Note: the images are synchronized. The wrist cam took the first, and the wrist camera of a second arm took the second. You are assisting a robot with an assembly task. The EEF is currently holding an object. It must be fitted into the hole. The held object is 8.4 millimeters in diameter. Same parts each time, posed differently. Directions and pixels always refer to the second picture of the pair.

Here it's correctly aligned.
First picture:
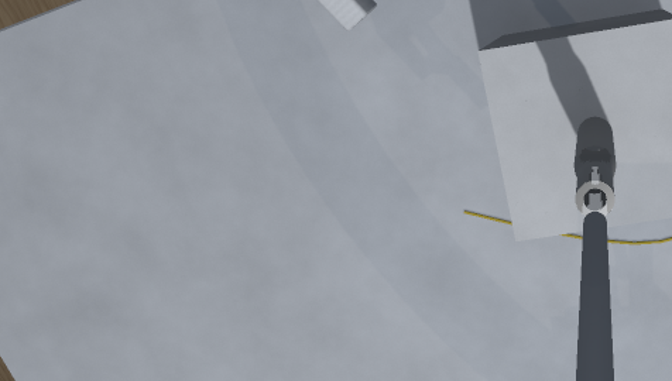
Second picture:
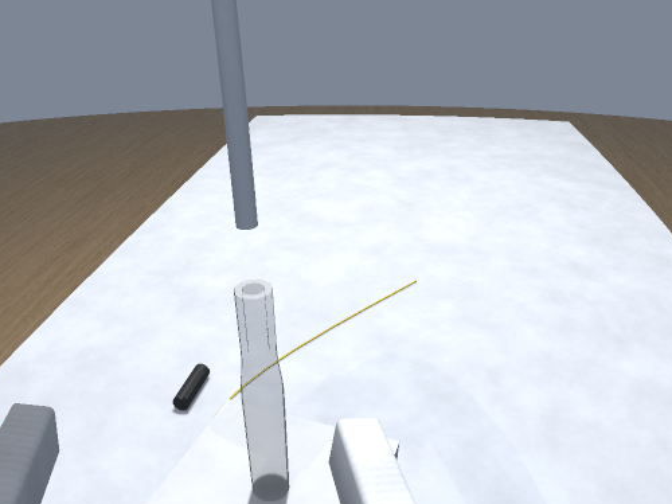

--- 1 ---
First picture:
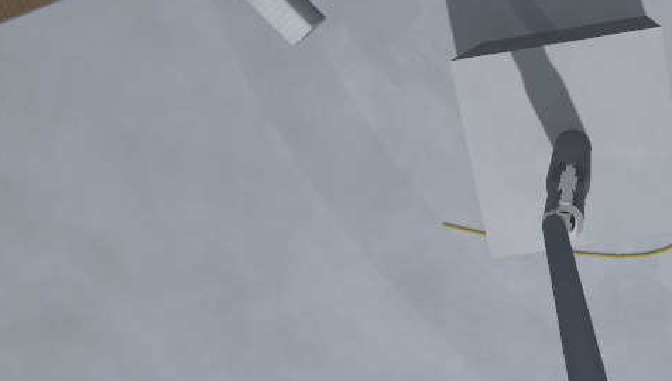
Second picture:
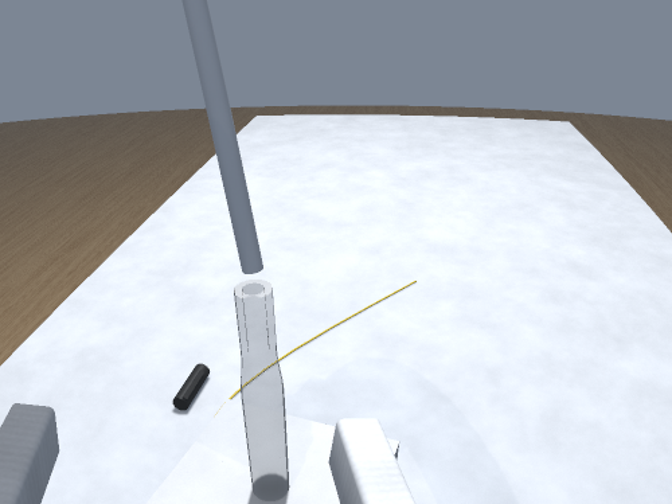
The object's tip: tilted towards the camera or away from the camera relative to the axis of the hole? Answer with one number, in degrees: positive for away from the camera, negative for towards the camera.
-4
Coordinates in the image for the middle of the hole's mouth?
x=253, y=288
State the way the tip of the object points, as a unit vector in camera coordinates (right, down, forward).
[0.21, 0.91, 0.35]

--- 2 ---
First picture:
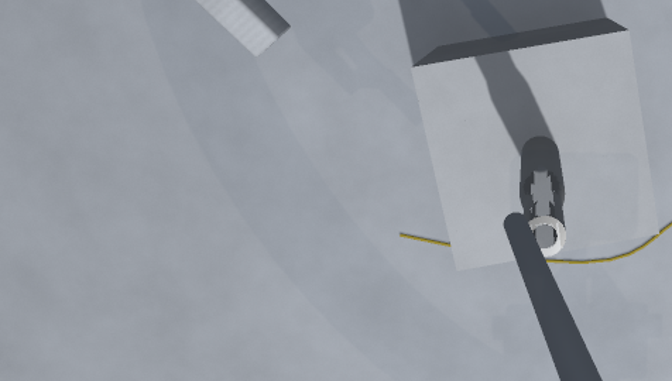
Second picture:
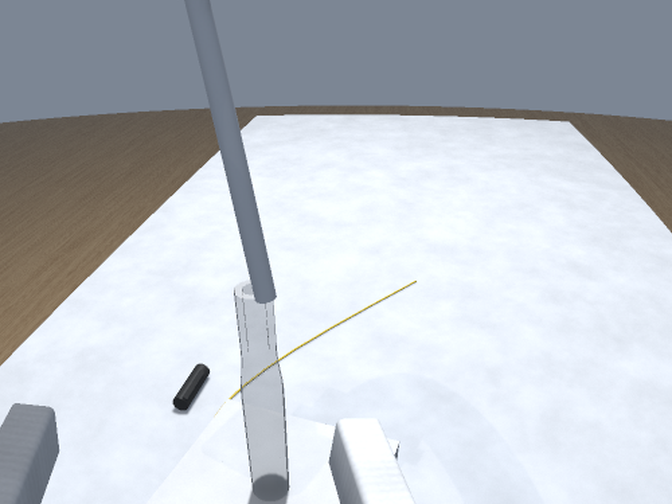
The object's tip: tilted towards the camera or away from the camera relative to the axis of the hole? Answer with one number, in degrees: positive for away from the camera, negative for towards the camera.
-6
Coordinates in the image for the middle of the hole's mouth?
x=253, y=288
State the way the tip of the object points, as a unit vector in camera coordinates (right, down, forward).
[0.22, 0.92, 0.33]

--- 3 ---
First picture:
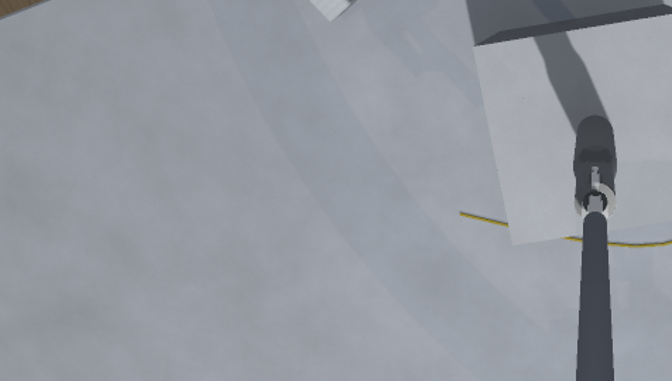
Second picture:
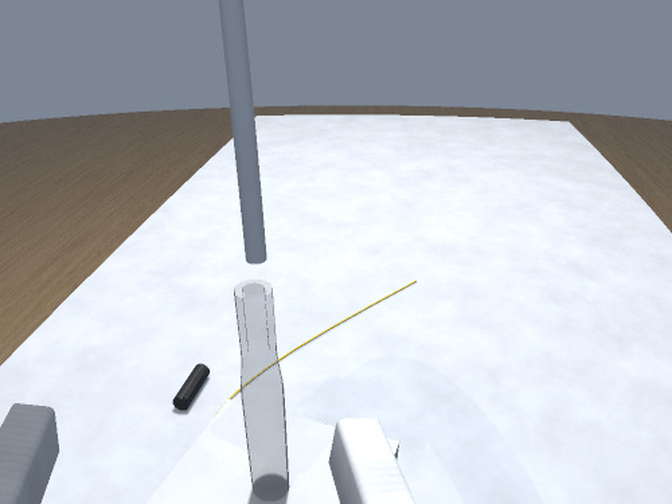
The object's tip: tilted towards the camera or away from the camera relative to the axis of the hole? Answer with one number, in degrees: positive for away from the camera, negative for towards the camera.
0
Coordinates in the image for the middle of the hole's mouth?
x=253, y=288
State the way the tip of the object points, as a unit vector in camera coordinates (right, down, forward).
[0.10, 0.90, 0.43]
